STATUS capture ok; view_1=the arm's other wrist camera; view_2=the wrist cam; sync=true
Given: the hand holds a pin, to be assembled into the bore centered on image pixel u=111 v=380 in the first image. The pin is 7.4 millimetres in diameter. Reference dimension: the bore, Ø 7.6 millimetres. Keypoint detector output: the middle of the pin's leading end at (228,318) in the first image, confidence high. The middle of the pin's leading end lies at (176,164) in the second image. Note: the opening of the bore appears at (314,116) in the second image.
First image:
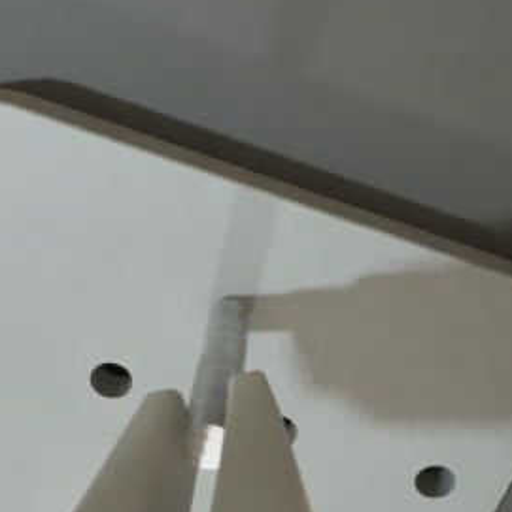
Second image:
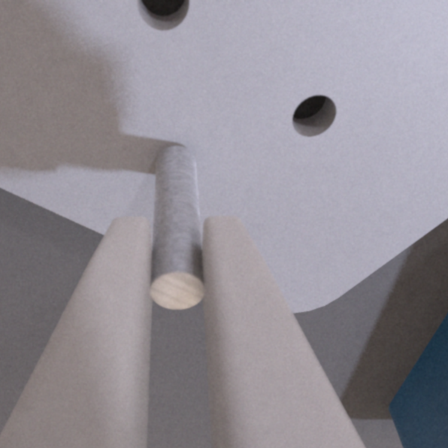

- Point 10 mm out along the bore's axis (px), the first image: (96,416)
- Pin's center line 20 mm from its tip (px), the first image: (216,390)
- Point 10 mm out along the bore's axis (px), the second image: (329,146)
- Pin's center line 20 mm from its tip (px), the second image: (176,233)
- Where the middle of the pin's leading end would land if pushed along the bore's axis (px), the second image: (175,160)
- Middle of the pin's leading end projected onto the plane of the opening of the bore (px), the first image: (229,314)

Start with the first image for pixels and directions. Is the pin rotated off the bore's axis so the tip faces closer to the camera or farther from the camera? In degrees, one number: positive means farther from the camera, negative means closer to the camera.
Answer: 0.0

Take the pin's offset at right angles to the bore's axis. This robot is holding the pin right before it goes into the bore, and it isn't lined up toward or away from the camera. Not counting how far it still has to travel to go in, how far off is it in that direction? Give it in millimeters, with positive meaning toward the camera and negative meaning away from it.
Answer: +20 mm

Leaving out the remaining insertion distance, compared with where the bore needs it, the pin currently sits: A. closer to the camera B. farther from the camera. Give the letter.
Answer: A

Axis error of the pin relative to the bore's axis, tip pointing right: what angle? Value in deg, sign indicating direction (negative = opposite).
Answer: -1.4

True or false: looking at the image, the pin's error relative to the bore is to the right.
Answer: True

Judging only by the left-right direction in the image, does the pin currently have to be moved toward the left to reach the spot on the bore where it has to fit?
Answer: Yes

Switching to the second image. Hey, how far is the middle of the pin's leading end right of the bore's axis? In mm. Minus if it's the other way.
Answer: -26

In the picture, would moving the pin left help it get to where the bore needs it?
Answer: No
